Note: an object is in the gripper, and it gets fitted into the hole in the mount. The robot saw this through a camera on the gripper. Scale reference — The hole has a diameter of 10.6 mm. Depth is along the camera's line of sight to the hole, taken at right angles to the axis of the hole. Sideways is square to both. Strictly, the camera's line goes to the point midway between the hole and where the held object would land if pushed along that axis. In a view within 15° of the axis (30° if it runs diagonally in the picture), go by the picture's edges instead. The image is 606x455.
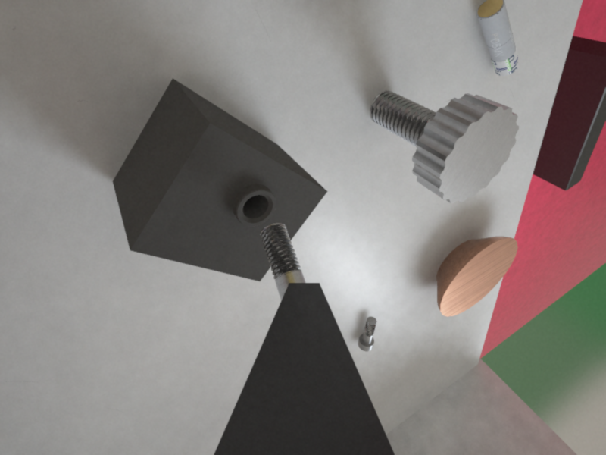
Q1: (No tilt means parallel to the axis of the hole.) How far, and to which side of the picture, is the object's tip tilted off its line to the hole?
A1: 16° to the right
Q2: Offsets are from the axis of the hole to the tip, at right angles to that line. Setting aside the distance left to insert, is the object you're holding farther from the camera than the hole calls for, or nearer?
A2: Farther
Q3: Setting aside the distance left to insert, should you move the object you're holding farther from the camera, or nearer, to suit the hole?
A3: Nearer
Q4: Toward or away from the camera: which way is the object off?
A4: Away from the camera
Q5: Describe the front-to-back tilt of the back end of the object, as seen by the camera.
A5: Leaning away from the camera
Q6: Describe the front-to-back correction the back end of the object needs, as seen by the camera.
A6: Leaning toward the camera
